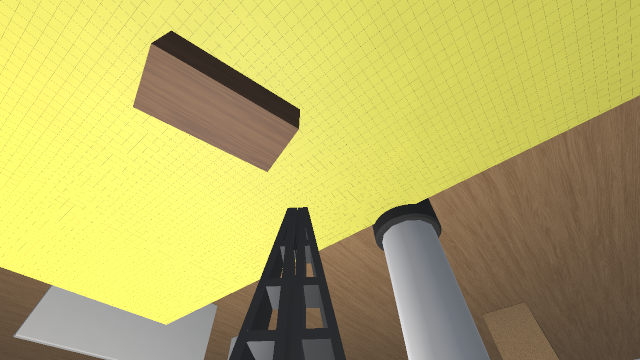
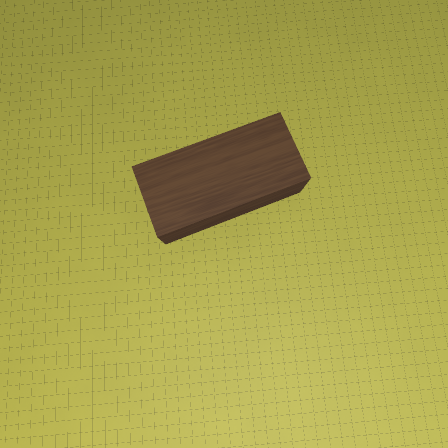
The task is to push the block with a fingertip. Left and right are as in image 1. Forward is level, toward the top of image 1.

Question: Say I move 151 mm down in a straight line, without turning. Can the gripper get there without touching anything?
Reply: Yes.
